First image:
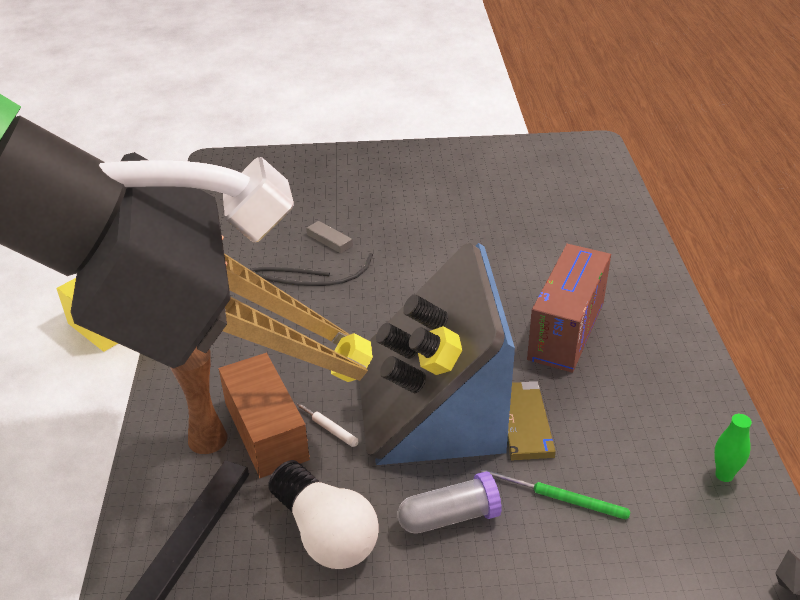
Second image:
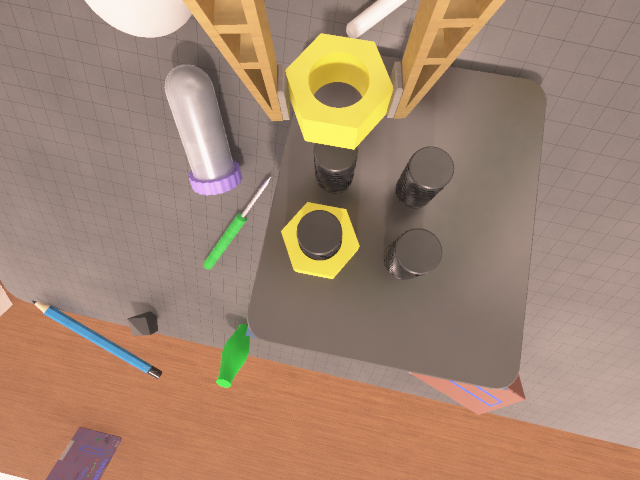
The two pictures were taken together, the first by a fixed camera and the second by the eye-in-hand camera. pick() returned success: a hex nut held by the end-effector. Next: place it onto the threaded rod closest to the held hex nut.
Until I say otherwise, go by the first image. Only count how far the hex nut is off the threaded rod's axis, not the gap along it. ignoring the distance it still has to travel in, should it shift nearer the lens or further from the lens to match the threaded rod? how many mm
nearer the lens, 3 mm
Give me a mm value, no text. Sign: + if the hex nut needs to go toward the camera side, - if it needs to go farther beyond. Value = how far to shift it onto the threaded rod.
3
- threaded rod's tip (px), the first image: [387, 366]
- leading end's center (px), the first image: [359, 362]
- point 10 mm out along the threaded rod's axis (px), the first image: [375, 360]
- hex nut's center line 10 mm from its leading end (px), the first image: [347, 355]
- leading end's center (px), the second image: [337, 106]
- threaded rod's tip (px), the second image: [335, 150]
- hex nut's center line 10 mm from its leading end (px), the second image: [338, 87]
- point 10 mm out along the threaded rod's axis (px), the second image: [336, 137]
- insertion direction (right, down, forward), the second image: [0.03, 0.17, 0.98]
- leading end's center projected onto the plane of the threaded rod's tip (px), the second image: [335, 133]
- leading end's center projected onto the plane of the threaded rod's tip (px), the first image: [381, 373]
